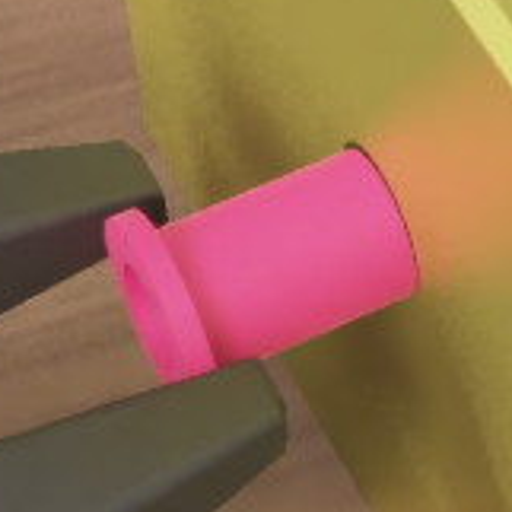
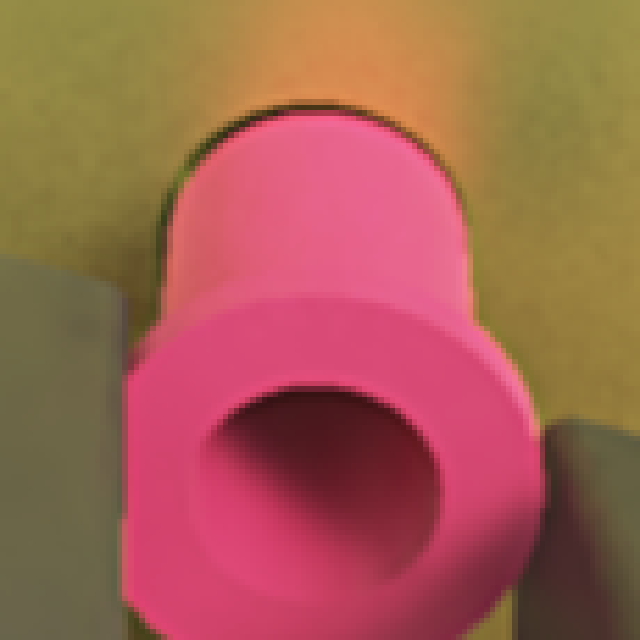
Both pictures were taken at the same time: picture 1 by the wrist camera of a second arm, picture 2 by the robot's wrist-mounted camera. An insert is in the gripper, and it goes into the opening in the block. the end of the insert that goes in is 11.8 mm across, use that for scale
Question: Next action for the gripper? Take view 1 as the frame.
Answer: It's lined up and straight, so slide it straight in.
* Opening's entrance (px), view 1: (380, 217)
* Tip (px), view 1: (379, 222)
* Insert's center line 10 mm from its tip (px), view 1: (258, 273)
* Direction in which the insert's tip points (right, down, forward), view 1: [0.89, -0.38, 0.25]
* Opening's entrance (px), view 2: (313, 241)
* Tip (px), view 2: (317, 247)
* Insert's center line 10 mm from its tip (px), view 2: (316, 371)
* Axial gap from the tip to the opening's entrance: 0.2 mm
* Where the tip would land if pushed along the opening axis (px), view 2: (317, 245)
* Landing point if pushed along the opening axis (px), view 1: (381, 221)
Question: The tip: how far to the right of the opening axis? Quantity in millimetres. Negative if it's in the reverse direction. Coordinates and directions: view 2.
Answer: 0.2
